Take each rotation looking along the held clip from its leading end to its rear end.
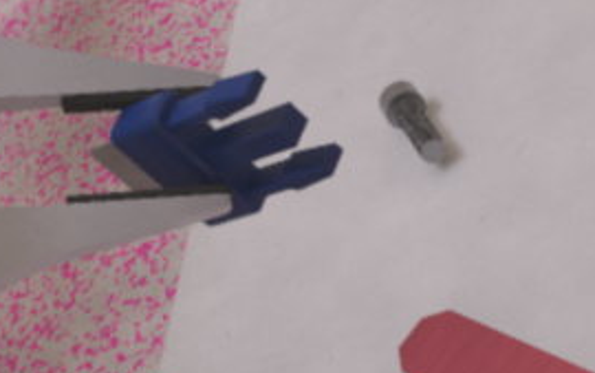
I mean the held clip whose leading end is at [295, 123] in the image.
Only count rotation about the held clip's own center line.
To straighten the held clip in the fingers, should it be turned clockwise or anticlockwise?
anticlockwise
